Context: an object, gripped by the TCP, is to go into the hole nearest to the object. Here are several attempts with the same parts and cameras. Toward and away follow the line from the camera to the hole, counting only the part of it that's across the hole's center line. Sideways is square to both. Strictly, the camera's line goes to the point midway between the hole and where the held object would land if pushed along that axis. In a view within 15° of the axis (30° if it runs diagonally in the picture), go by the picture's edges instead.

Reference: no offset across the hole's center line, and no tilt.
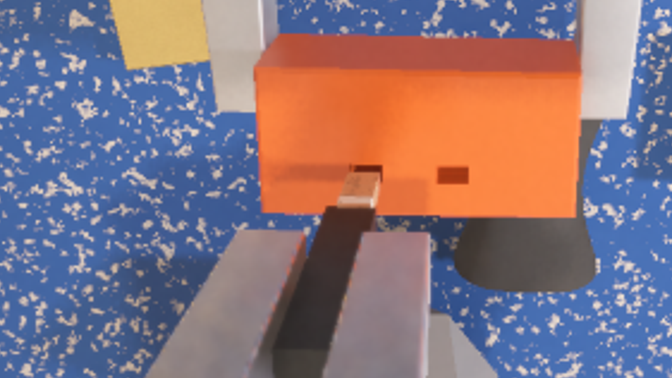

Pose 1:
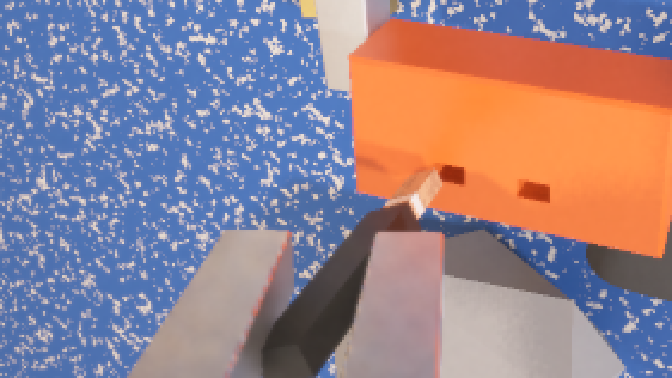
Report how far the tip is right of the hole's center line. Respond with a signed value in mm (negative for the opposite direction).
-2.5

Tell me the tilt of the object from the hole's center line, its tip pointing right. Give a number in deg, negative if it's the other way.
1.5

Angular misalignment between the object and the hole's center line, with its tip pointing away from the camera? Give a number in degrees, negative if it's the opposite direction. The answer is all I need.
2.4

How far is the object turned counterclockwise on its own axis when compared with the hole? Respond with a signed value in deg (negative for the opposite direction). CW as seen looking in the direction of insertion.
26.9

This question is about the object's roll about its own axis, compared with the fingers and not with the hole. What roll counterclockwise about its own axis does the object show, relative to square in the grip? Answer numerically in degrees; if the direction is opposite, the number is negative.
26.9

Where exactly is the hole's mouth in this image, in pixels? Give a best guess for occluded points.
[449, 174]

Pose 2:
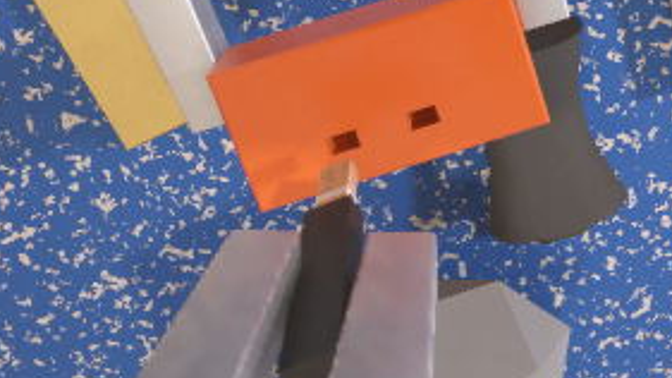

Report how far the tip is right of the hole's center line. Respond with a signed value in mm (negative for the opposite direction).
0.6

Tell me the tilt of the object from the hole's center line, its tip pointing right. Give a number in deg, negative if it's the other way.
-5.4

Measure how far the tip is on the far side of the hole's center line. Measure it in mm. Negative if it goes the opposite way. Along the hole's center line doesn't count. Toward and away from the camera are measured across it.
1.0

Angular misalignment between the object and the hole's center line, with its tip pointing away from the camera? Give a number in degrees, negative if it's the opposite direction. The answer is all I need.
-5.9

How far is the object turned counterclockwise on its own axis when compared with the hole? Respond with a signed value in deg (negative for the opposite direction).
4.4

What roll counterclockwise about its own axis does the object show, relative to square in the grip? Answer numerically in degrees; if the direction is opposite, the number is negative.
21.8

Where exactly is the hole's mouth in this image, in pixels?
[343, 142]

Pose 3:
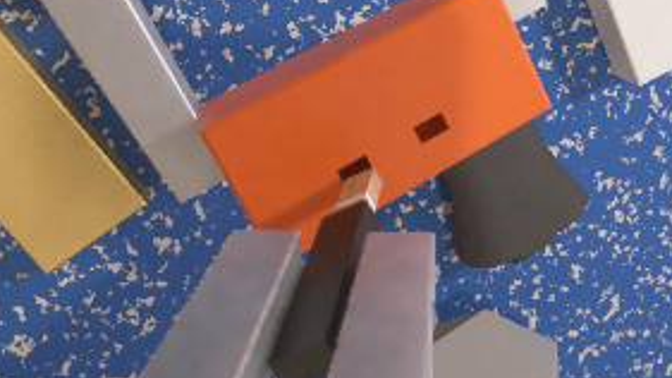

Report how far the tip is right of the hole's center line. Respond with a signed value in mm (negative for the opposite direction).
0.7

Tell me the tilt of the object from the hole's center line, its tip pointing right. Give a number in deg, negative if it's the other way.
20.6

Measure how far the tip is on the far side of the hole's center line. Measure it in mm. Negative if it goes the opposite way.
1.4

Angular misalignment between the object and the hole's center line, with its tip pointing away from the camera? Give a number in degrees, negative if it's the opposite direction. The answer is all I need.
-2.2

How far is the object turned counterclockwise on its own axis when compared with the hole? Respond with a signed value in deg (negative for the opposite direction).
1.9

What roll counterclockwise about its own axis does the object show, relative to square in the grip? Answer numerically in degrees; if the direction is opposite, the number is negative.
26.7

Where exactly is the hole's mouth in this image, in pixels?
[355, 171]

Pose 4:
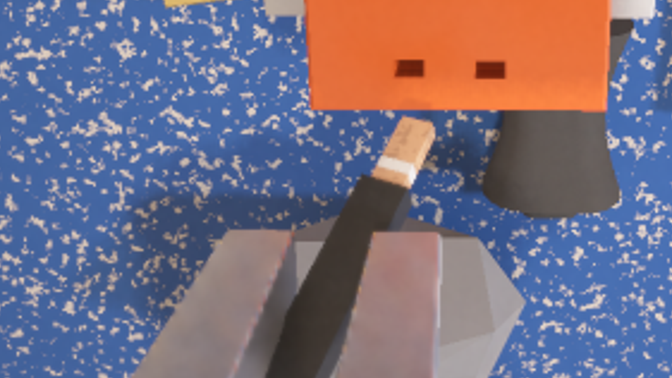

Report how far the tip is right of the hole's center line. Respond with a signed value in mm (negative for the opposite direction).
3.7

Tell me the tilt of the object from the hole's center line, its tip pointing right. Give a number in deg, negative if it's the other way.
12.1

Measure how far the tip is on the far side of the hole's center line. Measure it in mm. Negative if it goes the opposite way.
1.4

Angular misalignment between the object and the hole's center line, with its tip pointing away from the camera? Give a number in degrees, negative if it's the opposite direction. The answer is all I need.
-33.0

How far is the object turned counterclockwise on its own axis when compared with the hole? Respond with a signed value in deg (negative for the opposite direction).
-0.9

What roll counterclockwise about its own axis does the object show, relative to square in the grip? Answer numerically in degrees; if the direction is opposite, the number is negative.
5.1

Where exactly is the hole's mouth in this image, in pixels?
[409, 69]
